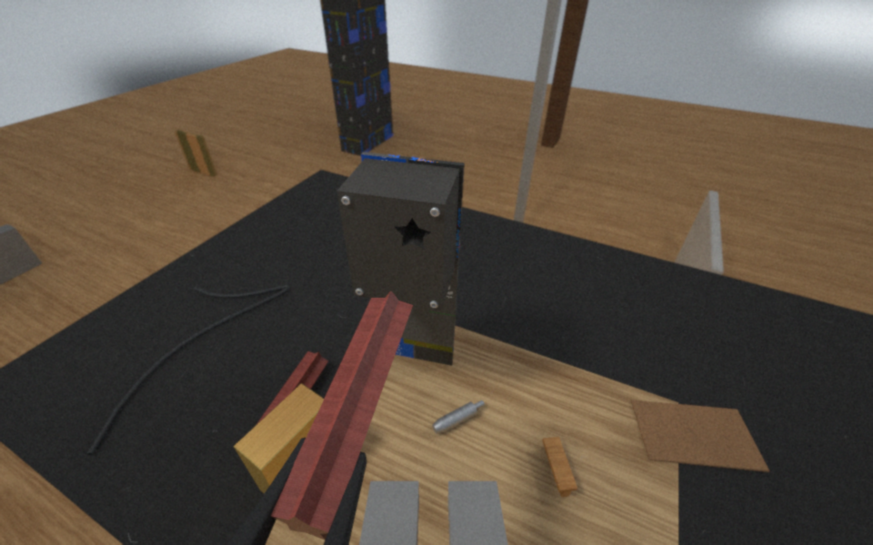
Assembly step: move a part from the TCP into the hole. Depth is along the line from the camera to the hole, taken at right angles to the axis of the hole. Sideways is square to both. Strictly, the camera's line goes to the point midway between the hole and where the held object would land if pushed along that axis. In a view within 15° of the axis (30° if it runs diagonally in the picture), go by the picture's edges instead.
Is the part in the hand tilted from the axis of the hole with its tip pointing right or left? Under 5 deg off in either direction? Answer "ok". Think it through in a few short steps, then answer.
Tip at (392, 306)
50 mm back along its center line: (356, 393)
If it were straight, that would be at (355, 389)
The difference has a component of 2.9 px right
At about 2.42 px/mm, that's 2.9 / 2.42 = 1.2 mm
Its tail end leans asin(1.2 / 50) = 1° that way, so its tip points left
Answer: ok
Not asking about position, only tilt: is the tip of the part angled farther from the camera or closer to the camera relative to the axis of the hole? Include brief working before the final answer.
Tip at (392, 306)
50 mm back along its center line: (356, 393)
If it were straight, that would be at (355, 389)
The difference has a component of 3.5 px farther from the camera
At about 1.26 px/mm, that's 3.5 / 1.26 = 2.8 mm
Its tail end leans asin(2.8 / 50) = 3° that way, so its tip points closer to the camera
Answer: Closer
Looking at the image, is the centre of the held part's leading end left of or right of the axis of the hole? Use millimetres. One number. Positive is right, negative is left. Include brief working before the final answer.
Tip at (392, 306), hole at (412, 234)
Gap along the axis ≈ 60.6 mm
Pushed straight in, it lands at (422, 238)
Its miss has a component of 10.3 px right
Scale that way ≈ 1.63 px/mm
Offset = 10.3 / 1.63 = 6.3 mm
Answer: +6.3
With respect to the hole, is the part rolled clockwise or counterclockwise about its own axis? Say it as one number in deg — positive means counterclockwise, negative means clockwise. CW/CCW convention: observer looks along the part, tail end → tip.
-1
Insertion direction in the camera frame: [0.23, -0.61, 0.76]
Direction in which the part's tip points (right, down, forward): [0.23, -0.66, 0.72]
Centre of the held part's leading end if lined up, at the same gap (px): (380, 301)
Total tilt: 3 deg
